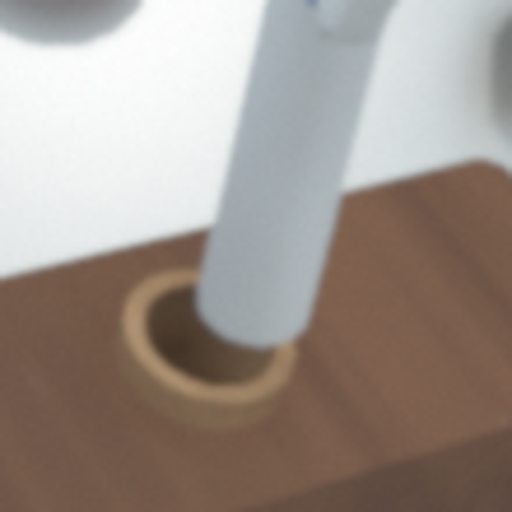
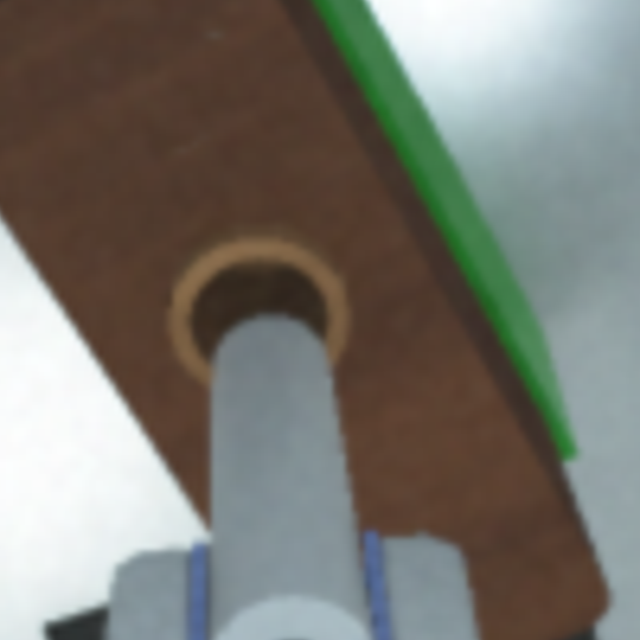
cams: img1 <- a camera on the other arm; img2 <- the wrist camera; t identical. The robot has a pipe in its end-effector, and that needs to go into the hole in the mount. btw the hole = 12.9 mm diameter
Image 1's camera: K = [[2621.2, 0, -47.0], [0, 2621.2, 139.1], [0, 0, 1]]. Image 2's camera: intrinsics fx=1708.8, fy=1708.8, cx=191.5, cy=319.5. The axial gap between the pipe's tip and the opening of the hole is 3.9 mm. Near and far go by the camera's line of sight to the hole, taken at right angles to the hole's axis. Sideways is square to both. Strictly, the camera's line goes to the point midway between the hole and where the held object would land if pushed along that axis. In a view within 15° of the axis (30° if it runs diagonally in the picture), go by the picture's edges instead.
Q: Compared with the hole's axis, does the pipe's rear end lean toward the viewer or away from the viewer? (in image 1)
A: toward

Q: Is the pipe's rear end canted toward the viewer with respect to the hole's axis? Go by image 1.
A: yes

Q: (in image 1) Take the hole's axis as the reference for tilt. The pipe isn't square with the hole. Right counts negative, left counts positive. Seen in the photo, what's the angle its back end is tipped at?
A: 6°

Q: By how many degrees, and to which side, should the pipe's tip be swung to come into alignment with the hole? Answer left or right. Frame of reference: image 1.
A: 6 degrees, left

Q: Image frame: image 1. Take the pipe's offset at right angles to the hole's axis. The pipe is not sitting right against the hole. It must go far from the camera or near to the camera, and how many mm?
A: Near to the camera, by 2 mm.

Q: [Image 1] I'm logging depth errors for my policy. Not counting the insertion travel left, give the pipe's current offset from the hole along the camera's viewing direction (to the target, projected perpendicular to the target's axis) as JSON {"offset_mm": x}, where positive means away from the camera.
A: {"offset_mm": 2}
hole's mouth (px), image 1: [209, 334]
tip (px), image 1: [252, 304]
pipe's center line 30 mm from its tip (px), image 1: [311, 63]
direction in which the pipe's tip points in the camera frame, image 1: [-0.09, 0.73, 0.68]
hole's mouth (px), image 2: [259, 321]
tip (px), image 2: [270, 371]
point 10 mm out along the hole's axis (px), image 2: [261, 370]
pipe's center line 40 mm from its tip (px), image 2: [285, 570]
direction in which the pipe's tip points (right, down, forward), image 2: [0.02, -0.31, 0.95]
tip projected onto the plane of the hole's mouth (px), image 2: [269, 352]
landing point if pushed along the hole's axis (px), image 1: [240, 332]

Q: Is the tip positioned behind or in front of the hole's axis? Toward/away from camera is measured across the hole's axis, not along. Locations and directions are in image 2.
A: behind

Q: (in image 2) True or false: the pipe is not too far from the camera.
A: False
